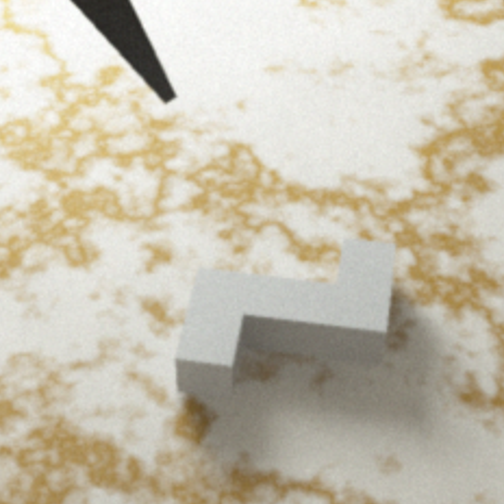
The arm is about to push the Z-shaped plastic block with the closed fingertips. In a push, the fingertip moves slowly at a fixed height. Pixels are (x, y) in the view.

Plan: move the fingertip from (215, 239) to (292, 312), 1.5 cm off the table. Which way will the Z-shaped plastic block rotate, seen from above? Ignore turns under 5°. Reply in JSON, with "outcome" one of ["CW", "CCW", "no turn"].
{"outcome": "CCW"}
